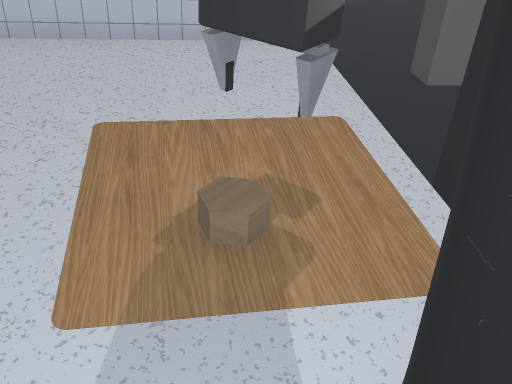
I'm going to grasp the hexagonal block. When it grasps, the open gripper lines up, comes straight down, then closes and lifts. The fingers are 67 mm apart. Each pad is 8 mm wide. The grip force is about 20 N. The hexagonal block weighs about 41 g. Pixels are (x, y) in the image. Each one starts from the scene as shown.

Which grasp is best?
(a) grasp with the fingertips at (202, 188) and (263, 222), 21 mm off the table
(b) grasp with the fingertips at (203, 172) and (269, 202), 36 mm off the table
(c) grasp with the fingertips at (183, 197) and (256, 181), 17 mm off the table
(a)

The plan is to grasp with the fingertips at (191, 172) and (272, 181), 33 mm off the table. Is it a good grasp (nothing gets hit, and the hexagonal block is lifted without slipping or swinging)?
No

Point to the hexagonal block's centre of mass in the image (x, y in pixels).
(233, 210)

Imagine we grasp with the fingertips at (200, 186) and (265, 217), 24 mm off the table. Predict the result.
It's held firmly, and lifts cleanly.

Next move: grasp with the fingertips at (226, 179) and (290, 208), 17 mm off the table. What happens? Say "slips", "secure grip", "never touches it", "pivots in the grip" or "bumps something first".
slips

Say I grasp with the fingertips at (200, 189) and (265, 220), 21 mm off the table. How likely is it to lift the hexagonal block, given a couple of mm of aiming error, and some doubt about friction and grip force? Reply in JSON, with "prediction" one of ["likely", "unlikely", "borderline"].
{"prediction": "likely"}

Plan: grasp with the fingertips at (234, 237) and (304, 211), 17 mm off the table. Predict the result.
A finger catches its edge, and pushes it aside.

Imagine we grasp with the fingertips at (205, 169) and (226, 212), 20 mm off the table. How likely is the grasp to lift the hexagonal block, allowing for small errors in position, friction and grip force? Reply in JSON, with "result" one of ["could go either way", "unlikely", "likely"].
{"result": "unlikely"}

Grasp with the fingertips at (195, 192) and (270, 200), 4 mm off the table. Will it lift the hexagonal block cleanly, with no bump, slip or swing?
No

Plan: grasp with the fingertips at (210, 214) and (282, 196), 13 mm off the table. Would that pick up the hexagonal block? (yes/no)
no

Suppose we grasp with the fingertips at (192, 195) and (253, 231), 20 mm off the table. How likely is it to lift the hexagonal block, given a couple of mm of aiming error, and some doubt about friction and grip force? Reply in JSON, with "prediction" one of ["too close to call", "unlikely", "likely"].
{"prediction": "likely"}
